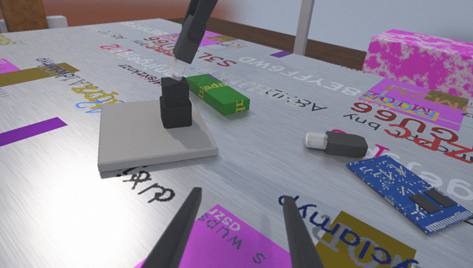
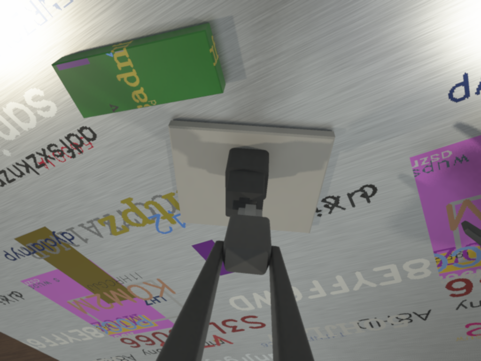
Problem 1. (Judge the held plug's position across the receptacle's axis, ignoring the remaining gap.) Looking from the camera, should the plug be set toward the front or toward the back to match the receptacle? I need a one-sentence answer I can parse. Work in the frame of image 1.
It should be set toward the back.
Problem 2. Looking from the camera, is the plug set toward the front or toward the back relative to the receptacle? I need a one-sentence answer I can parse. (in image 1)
It is set toward the front.
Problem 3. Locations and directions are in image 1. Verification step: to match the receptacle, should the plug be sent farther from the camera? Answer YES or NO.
YES
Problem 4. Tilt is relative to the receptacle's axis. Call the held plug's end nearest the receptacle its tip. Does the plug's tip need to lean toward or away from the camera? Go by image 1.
It needs to lean away from the camera.
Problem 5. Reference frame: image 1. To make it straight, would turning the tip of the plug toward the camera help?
No
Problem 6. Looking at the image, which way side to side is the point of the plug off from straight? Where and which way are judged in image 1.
Left
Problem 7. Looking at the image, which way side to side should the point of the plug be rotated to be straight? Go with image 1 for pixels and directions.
Right
